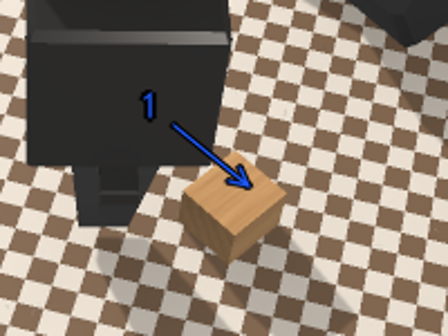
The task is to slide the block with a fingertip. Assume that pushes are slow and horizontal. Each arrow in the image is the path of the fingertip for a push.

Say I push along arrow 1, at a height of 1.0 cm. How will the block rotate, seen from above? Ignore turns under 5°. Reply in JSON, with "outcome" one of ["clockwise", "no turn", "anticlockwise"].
{"outcome": "clockwise"}

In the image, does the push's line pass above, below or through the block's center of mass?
Above it

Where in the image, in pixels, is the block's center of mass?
(231, 207)

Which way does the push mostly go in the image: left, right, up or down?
right

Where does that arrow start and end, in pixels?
From (173, 125) to (248, 185)
